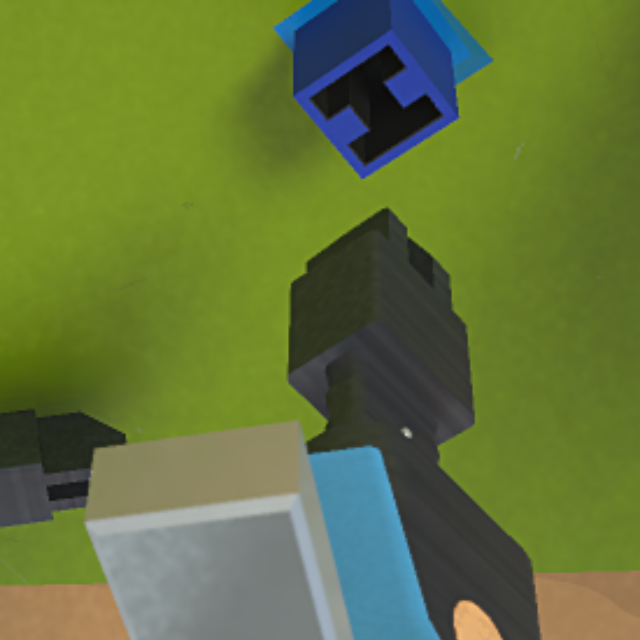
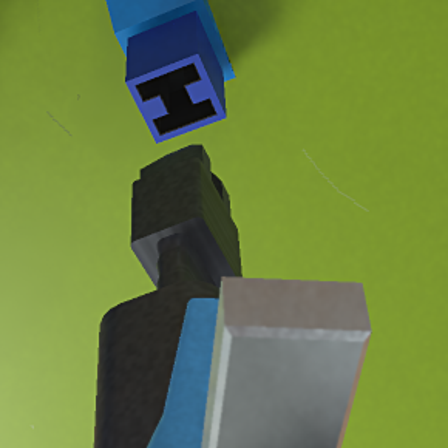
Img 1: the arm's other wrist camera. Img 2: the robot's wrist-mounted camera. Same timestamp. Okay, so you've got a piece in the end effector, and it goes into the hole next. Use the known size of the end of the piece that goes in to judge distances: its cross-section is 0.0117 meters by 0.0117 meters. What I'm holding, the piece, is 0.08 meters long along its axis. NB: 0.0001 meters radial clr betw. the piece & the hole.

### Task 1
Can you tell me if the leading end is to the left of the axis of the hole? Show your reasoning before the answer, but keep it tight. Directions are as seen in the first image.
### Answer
Leading end at (377,233), hole at (376,107)
Gap along the axis ≈ 24.1 mm
Pushed straight in, it lands at (371,126)
Its miss has a component of 5.8 px left
Scale that way ≈ 7.87 px/mm
Offset = 5.8 / 7.87 = 0.7 mm
Final answer: yes
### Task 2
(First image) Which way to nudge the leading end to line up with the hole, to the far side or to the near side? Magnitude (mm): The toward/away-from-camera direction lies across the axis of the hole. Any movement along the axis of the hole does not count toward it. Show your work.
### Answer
The first image: leading end at (377,233), hole at (376,107)
The second image: leading end at (184,160), hole at (176,100)
Let g be the gap along the axis, d the offset away from the first image's camera, and s the offset to the right in the first image
s ≈ -0.7 mm
In the first image it looks 14.3 mm out along the axis: 0.5 g + 0.87 d = 14.3
In the second image it looks 10.3 mm out along the axis: 0.52 g - 0.84 d - 0.15 s = 10.3
Solving: g = 23.9 mm, d = 2.7 mm
Final answer: near side, 2.7 mm
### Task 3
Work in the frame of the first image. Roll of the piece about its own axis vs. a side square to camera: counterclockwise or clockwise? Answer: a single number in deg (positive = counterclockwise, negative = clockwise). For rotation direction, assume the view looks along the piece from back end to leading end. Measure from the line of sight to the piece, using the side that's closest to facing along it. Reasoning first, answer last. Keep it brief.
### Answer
Across its leading end, its midline runs from (360,244) to (393,223)
Square to the camera, that would run from (356,234) to (397,232)
So it's rolled about 36° counterclockwise
Final answer: 36
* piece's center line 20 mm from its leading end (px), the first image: (380,338)
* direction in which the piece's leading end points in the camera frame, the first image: [0.02, -0.72, 0.70]
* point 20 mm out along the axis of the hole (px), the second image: (177,158)
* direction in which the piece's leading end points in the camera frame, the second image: [0.00, -0.71, 0.70]
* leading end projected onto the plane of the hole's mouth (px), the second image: (182,88)
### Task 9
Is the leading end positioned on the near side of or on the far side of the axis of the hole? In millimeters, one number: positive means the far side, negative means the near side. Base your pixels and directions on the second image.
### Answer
-2.5
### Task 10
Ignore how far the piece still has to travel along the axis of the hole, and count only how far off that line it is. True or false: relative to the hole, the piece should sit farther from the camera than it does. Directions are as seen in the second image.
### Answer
True
